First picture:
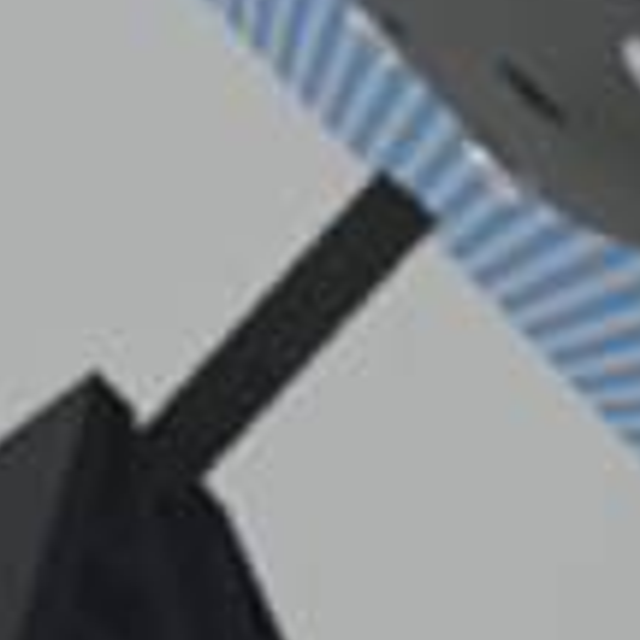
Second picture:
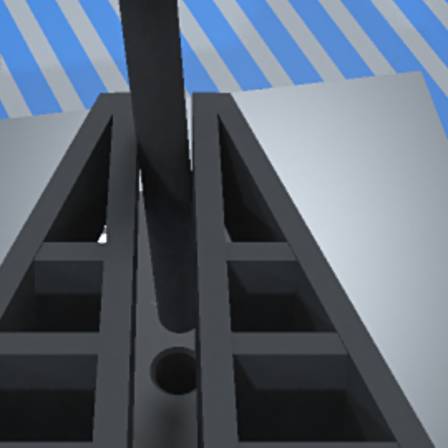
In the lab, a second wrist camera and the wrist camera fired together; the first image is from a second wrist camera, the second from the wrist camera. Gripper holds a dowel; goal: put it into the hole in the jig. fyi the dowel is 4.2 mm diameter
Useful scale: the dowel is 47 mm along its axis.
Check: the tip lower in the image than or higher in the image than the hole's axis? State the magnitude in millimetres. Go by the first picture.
Higher, 0.6 mm

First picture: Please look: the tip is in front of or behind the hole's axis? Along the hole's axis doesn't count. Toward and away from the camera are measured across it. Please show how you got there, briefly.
The first picture: tip at x=407, y=197, hole at x=534, y=99
The second picture: tip at x=180, y=313, hole at x=178, y=371
Let g be the gap along the axis, d the offset away from the first picture's camera, and s the offset downward in the first picture
s ≈ -0.6 mm
In the first picture it looks 7.8 mm out along the axis: 0.98 g + 0.18 d = 7.8
In the second picture it looks 5.2 mm out along the axis: 0.53 g + 0.77 d - 0.35 s = 5.2
Solving: g = 7.7 mm, d = 1.1 mm
Answer: Behind

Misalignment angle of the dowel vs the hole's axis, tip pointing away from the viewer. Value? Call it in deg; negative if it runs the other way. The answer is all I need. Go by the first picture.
3
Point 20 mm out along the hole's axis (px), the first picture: x=237, y=370
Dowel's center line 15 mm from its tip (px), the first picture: x=205, y=416
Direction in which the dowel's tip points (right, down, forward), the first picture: [0.68, -0.74, 0.05]
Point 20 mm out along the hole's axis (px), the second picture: x=179, y=243
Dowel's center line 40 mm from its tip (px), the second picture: x=151, y=31
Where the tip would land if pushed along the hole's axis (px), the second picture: x=179, y=359
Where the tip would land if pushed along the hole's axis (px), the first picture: x=522, y=92

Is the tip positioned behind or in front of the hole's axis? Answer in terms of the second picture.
Behind

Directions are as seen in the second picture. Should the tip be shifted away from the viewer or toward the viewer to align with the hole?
Toward

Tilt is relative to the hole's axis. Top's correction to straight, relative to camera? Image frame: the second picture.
4° away from the camera.

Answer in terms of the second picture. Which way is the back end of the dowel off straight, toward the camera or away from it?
Toward the camera, by 4°.
